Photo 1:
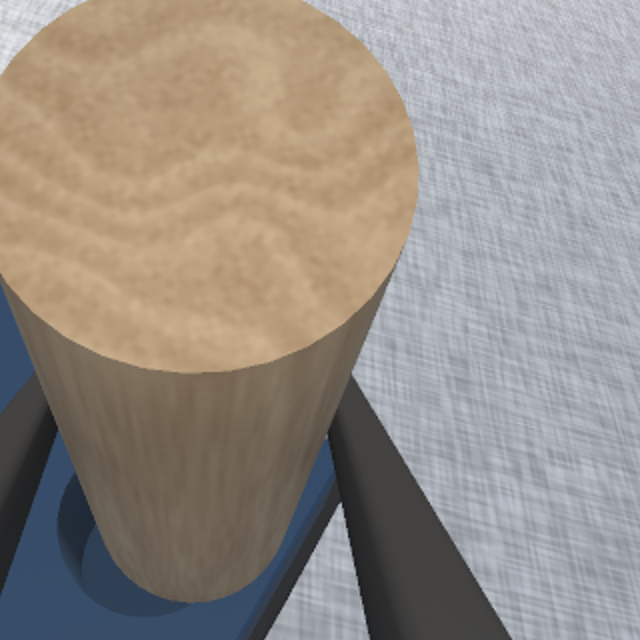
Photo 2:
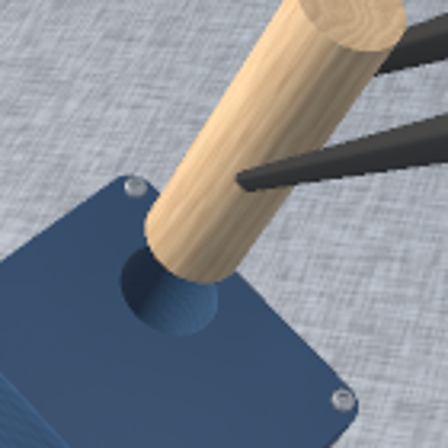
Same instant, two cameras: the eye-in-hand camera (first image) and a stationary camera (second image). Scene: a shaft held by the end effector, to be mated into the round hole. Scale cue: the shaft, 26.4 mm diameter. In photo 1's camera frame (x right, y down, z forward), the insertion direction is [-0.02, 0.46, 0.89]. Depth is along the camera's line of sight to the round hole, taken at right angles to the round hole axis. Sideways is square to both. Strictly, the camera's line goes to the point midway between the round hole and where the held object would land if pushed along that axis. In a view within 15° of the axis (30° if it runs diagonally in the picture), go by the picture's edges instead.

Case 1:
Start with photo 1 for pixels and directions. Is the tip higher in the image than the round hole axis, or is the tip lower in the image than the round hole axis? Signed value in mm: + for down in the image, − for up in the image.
0

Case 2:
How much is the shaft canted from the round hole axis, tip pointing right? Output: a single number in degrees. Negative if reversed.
-0.6

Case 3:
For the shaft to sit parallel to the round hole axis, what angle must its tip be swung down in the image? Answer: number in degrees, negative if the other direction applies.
0.7

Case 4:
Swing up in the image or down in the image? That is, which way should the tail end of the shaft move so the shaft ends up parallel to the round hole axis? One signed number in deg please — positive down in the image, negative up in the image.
-0.7

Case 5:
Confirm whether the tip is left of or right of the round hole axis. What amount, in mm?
Right, 7 mm

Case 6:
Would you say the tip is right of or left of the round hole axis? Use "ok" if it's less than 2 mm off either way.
Right
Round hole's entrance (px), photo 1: [147, 521]
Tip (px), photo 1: [193, 500]
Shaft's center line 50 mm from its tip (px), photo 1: [194, 396]
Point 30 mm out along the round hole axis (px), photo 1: [136, 473]
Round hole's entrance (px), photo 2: [169, 289]
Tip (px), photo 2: [194, 238]
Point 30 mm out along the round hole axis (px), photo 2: [209, 228]
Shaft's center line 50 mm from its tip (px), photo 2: [268, 128]
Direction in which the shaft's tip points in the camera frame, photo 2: [-0.30, 0.62, 0.72]
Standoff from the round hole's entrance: 15 mm
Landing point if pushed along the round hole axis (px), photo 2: [174, 267]
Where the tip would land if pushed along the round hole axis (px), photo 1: [194, 522]
